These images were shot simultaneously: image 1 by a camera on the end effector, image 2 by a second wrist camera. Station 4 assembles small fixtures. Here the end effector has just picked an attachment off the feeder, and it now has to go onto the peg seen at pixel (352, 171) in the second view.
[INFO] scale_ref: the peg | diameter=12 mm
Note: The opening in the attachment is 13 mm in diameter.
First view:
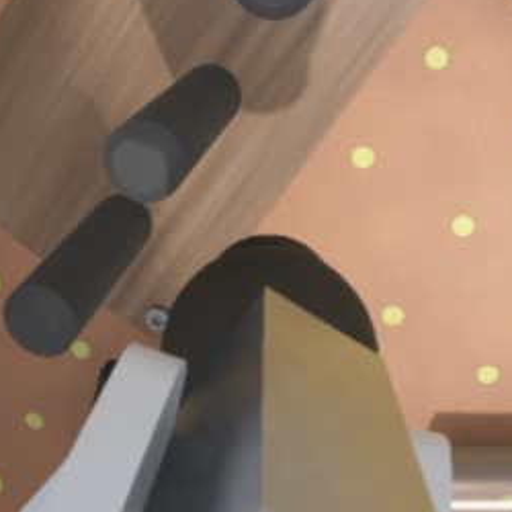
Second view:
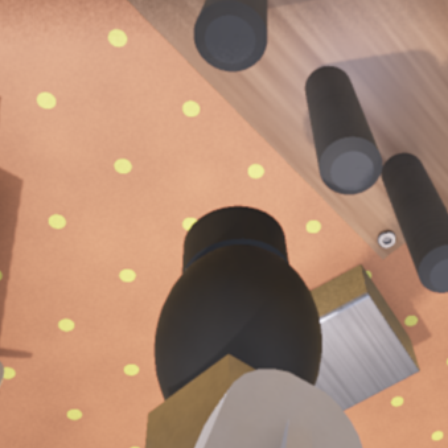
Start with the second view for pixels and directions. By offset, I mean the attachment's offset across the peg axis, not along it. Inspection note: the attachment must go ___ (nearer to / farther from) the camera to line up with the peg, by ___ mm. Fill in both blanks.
Nearer to, 12 mm
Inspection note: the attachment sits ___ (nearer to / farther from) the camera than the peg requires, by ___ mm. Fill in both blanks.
Farther from, 12 mm
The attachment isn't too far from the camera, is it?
Yes, it is.
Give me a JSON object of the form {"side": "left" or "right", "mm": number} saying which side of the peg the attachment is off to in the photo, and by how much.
{"side": "left", "mm": 22}
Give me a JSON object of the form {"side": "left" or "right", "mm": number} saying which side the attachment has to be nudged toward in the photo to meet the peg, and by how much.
{"side": "right", "mm": 22}
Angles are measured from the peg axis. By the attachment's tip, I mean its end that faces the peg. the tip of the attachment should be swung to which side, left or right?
right
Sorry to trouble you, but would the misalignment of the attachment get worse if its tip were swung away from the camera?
No
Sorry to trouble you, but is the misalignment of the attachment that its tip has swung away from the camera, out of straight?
No
